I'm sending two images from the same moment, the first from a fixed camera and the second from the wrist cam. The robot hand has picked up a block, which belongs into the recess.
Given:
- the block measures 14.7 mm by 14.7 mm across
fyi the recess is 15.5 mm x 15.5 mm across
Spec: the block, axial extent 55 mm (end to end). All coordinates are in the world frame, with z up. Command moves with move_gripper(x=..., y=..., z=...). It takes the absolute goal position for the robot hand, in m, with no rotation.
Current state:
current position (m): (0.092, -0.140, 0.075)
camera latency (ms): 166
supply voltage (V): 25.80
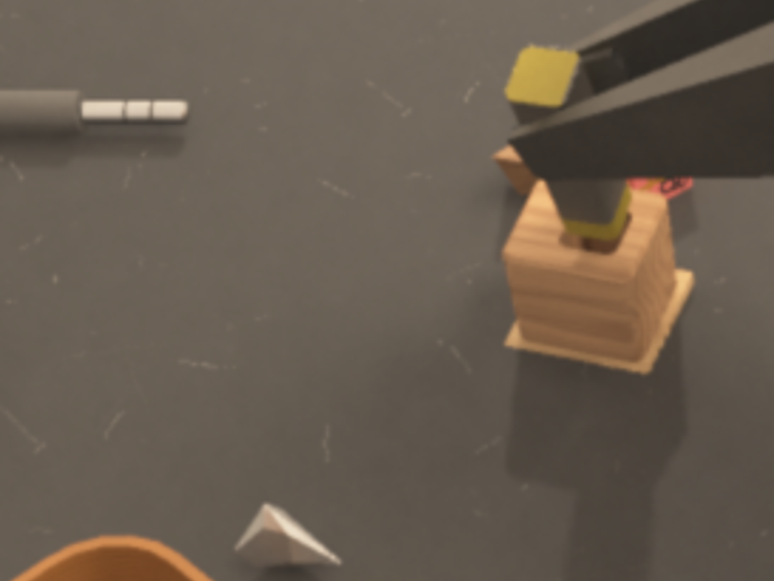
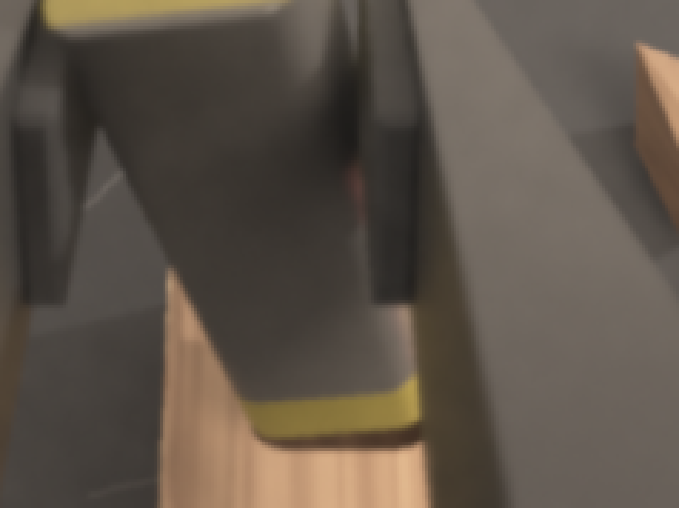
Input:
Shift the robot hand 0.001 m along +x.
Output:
move_gripper(x=0.093, y=-0.140, z=0.075)
